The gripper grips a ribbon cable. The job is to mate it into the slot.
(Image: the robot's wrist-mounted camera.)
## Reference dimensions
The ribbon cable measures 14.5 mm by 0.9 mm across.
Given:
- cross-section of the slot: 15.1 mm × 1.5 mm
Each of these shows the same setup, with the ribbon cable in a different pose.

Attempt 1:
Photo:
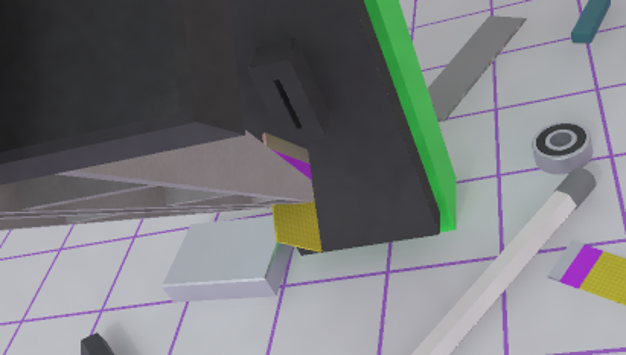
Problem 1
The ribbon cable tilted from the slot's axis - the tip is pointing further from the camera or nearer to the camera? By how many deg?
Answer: 18° nearer

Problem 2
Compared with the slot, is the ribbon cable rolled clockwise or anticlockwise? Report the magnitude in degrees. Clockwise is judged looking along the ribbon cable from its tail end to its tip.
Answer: 21° anticlockwise

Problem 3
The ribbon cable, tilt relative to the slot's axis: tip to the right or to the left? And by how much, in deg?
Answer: 20° left

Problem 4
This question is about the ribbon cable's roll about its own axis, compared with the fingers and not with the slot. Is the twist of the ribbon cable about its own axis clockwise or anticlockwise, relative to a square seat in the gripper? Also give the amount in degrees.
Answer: 19° anticlockwise

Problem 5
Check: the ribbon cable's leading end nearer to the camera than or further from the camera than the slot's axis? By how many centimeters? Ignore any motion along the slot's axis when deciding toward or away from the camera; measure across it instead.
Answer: 0.24 cm further

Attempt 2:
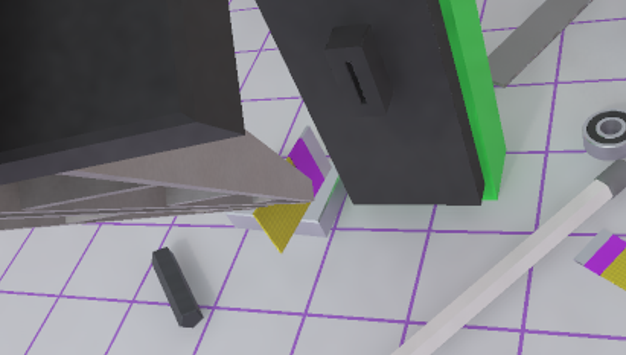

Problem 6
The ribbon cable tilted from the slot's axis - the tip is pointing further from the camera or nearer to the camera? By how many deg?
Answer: 6° nearer

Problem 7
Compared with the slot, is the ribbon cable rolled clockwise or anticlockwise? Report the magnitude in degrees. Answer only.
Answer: 2° anticlockwise

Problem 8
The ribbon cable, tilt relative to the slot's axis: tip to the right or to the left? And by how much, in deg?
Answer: 8° right

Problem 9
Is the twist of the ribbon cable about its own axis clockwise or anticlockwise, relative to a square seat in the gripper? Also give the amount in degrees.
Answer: 0°

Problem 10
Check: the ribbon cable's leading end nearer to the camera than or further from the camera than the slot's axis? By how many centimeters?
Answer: 0.48 cm nearer

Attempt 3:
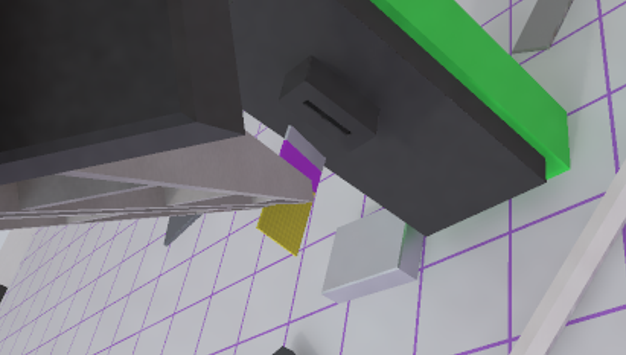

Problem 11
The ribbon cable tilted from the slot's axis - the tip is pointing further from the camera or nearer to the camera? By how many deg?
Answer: 11° nearer

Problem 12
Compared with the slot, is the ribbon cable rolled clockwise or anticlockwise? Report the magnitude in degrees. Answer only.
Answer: 16° clockwise

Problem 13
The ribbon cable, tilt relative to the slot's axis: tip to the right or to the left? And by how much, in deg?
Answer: 4° right

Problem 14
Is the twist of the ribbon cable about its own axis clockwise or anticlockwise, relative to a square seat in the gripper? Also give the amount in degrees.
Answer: 12° anticlockwise

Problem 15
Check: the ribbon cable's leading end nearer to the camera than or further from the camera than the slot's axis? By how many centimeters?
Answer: 0.24 cm nearer
